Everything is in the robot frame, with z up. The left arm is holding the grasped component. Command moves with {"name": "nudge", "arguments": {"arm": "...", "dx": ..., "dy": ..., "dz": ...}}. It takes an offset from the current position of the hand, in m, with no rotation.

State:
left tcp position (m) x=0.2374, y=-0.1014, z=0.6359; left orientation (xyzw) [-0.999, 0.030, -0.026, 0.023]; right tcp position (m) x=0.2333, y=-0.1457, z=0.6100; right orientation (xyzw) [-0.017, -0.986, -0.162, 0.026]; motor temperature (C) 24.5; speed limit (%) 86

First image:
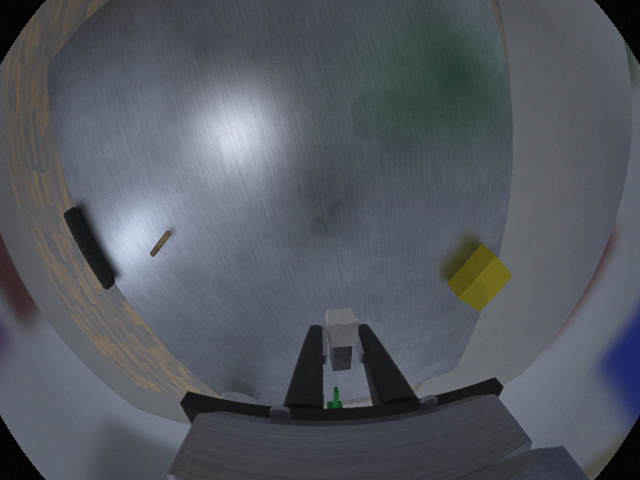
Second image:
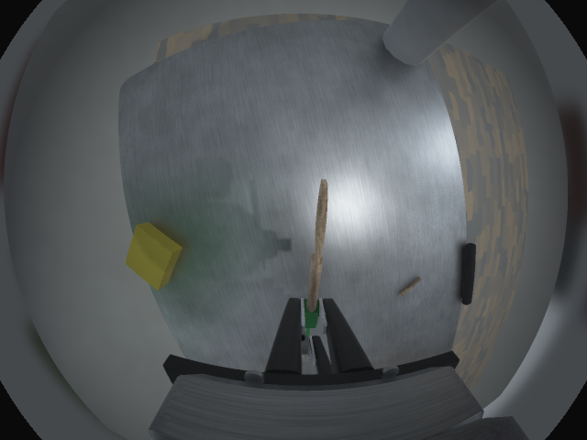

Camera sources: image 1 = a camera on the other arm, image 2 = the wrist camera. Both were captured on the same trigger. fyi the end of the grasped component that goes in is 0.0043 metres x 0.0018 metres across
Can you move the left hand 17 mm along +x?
{"name": "nudge", "arguments": {"arm": "left", "dx": 0.0170, "dy": 0.0000, "dz": 0.0000}}
